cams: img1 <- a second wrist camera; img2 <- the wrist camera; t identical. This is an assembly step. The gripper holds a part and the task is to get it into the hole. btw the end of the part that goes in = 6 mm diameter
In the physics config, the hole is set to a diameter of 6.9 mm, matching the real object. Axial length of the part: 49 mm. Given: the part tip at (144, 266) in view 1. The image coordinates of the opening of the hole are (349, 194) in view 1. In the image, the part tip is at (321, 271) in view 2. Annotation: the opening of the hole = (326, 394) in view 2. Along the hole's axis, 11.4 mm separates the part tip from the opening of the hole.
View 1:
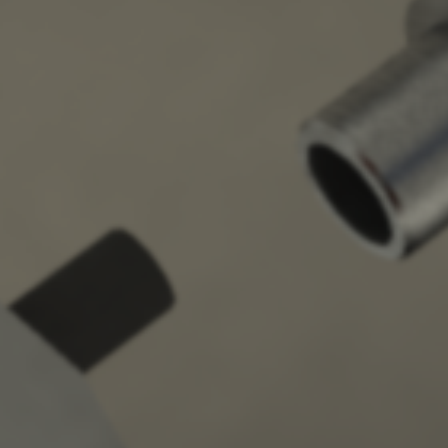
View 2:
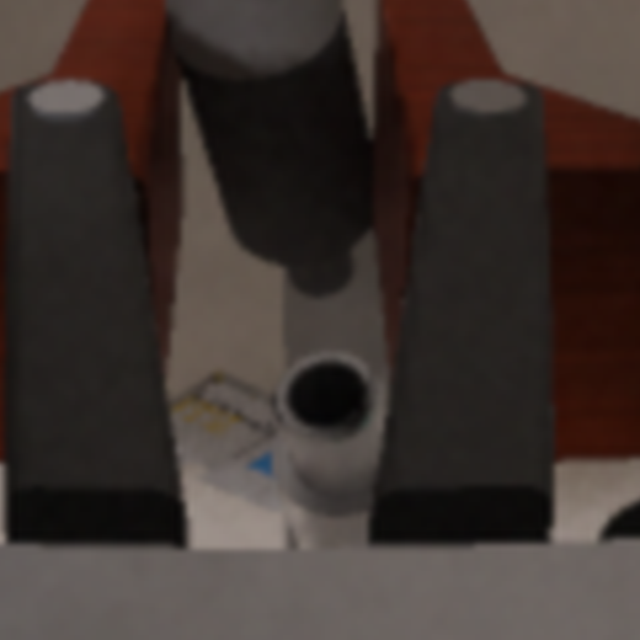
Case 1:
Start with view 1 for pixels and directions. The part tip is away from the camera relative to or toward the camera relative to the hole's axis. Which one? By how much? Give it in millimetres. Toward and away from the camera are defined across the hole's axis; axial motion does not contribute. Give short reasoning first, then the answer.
View 1: tip at (144, 266), hole at (349, 194)
View 2: tip at (321, 271), hole at (326, 394)
Let g be the gap along the axis, d the offset away from view 1's camera, and s the offset downward in view 1
s ≈ -3.8 mm
In view 1 it looks 12.2 mm out along the axis: 0.94 g + 0.35 d + 0.01 s = 12.2
In view 2 it looks 10.6 mm out along the axis: 0.55 g + 0.81 d - 0.22 s = 10.6
Solving: g = 11.4 mm, d = 4.3 mm
Answer: Away, 4.3 mm
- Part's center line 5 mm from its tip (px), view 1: (80, 314)
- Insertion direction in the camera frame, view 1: [0.80, -0.58, 0.17]
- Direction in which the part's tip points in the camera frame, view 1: [0.80, -0.58, 0.17]
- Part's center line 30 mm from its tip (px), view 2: (261, 38)
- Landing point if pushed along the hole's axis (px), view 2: (340, 342)
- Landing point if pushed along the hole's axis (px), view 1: (289, 159)
